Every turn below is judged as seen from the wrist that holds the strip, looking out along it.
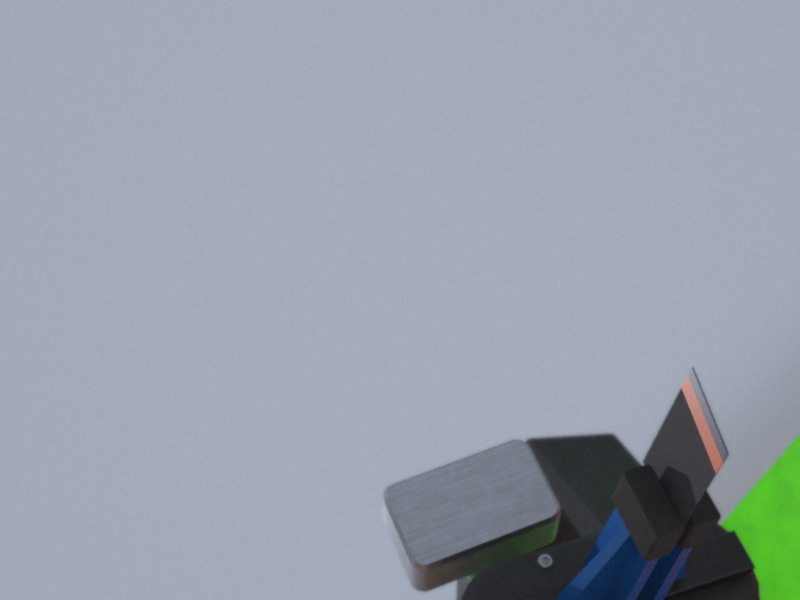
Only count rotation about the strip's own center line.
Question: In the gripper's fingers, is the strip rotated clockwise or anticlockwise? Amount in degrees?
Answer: 9° anticlockwise
